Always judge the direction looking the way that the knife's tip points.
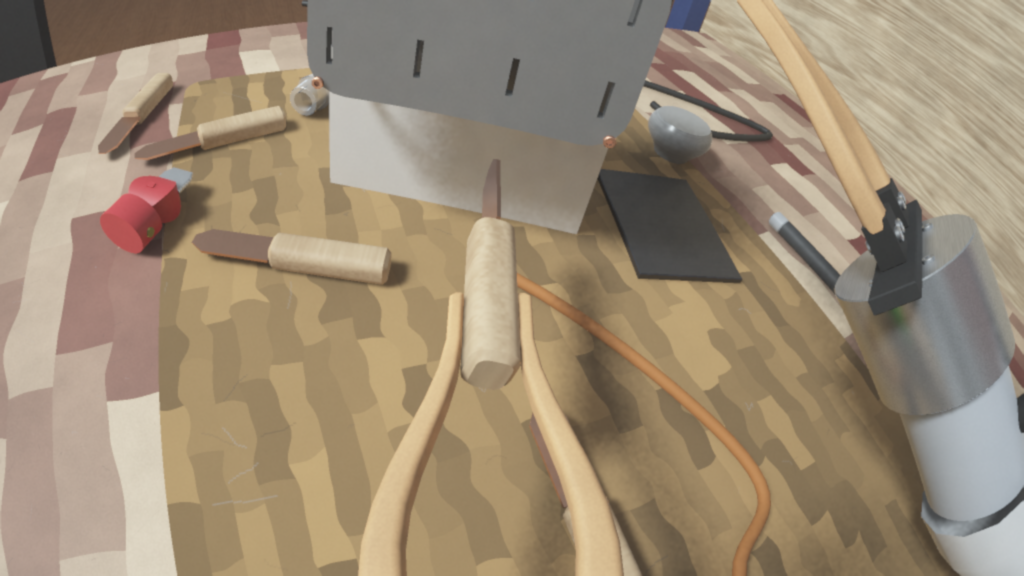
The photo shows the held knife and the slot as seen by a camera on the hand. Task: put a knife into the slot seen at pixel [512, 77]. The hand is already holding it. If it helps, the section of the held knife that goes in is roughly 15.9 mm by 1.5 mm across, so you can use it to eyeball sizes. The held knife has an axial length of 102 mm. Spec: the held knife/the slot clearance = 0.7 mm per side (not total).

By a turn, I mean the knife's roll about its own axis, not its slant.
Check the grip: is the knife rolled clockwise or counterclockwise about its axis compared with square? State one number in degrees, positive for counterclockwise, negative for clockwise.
-19
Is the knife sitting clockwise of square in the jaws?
yes
